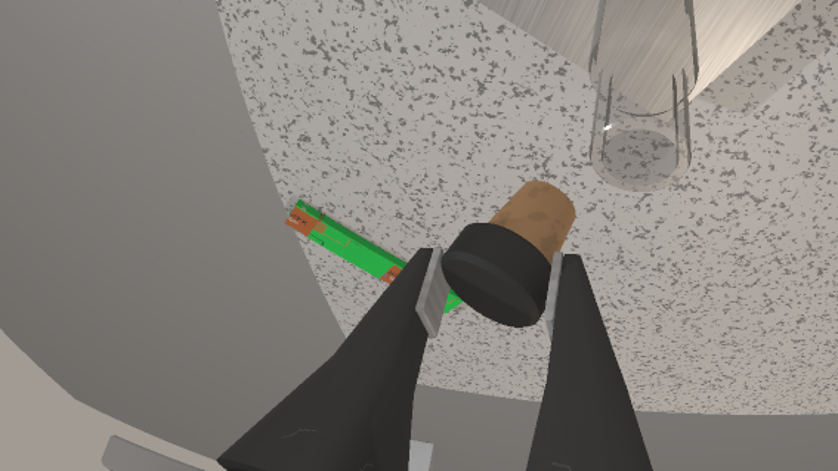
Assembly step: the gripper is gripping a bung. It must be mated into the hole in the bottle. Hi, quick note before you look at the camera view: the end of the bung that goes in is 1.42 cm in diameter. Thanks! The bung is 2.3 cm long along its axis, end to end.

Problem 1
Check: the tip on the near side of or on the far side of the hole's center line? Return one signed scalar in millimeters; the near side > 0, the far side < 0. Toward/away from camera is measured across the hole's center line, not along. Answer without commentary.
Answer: -10

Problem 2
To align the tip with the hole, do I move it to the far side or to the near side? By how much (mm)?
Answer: Near side, 10 mm

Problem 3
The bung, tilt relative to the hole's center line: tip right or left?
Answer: Right

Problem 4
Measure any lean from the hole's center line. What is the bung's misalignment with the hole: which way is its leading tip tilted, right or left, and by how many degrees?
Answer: Right, 21 degrees

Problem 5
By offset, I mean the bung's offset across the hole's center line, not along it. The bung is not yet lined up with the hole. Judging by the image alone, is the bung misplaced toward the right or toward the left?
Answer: Toward the left

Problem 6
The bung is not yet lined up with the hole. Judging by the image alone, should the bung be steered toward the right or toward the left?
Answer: Toward the right
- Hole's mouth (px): (640, 158)
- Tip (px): (548, 203)
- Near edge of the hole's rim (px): (645, 129)
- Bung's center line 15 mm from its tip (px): (509, 260)
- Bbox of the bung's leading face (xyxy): [522, 180, 575, 224]
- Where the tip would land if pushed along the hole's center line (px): (552, 183)
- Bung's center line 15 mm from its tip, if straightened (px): (538, 266)
